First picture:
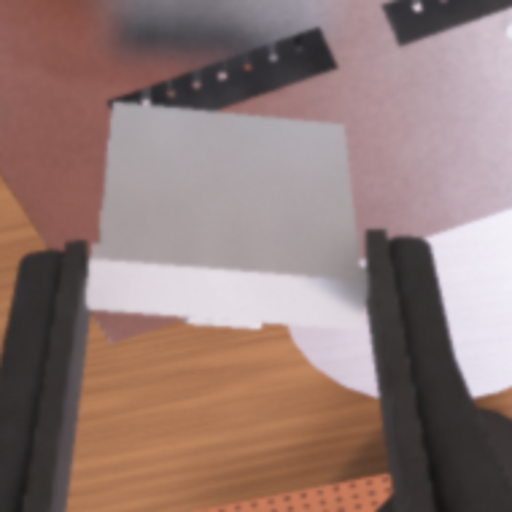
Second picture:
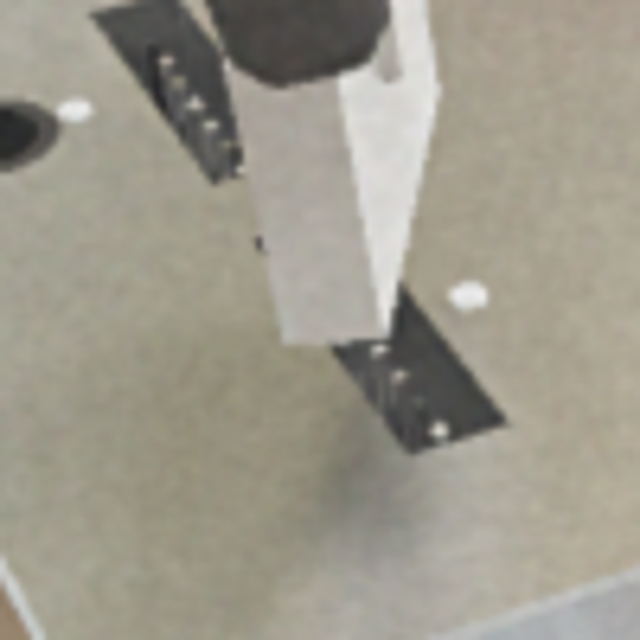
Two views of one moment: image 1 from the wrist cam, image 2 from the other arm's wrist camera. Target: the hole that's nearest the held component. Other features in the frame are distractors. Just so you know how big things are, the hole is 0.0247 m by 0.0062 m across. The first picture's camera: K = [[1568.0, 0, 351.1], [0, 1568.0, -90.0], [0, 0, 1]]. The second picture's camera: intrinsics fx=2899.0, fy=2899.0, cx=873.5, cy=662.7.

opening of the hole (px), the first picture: x=222, y=84
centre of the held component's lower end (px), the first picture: x=226, y=132
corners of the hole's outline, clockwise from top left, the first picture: x=105, y=101, x=319, y=26, x=339, y=68, x=129, y=141
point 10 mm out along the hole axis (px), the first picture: x=226, y=145
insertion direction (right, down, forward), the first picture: [-0.10, -0.53, 0.84]
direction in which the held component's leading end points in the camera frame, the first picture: [-0.08, -0.50, 0.86]
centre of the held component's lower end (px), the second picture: x=365, y=214
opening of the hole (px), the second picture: x=376, y=328
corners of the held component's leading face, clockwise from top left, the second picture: x=347, y=99, x=439, y=97, x=385, y=343, x=284, y=345
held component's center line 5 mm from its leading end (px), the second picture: x=352, y=140
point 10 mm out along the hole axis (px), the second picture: x=356, y=181
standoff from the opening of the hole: 8 mm
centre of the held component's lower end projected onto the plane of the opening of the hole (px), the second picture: x=380, y=326
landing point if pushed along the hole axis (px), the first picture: x=223, y=86
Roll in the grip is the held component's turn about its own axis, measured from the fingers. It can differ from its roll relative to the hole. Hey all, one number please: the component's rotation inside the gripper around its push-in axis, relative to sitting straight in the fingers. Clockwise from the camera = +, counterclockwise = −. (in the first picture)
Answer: 9.2°
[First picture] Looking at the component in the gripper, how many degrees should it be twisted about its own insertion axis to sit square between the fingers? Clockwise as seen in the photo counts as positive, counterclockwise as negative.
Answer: -9.2°
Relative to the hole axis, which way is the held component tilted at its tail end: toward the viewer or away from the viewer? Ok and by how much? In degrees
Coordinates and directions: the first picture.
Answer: toward, 2.1°
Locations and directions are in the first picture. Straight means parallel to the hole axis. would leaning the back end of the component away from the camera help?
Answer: yes
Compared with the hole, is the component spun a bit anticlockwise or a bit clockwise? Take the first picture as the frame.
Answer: clockwise
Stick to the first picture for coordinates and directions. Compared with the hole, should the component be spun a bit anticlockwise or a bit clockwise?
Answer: anticlockwise
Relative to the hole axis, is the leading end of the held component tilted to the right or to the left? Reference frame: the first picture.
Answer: right
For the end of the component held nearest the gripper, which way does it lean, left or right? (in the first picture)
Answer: left
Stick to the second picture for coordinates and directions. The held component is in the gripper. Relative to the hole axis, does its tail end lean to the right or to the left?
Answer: left
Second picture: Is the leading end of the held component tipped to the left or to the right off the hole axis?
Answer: right
